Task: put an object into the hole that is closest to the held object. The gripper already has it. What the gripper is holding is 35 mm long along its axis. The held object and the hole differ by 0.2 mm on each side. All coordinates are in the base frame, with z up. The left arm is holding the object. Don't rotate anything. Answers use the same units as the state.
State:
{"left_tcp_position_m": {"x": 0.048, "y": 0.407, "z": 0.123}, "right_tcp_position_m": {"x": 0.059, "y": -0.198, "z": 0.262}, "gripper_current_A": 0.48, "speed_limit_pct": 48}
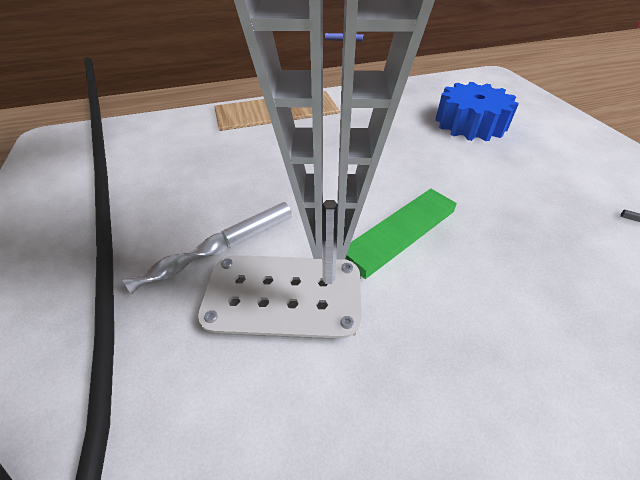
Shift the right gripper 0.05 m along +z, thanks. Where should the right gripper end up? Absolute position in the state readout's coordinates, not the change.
{"x": 0.059, "y": -0.198, "z": 0.312}

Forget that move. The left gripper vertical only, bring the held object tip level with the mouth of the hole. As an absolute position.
{"x": 0.048, "y": 0.407, "z": 0.106}
